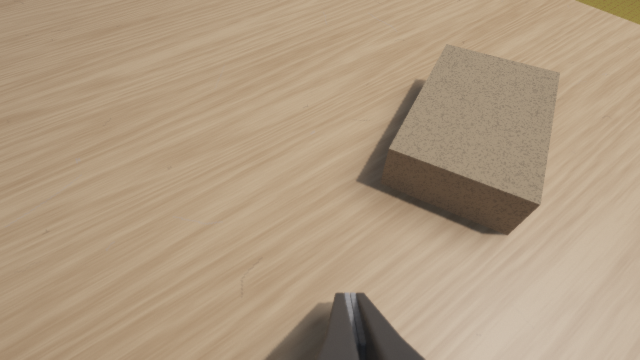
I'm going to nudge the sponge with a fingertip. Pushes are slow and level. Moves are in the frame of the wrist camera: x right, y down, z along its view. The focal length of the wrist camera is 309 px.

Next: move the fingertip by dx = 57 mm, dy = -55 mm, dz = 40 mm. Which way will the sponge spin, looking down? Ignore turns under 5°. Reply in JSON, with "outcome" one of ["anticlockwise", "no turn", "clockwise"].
{"outcome": "no turn"}

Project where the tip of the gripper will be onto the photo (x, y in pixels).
[454, 164]

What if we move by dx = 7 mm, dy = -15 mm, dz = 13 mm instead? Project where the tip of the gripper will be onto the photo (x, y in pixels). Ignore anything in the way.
[364, 258]

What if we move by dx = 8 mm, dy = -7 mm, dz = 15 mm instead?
[365, 275]
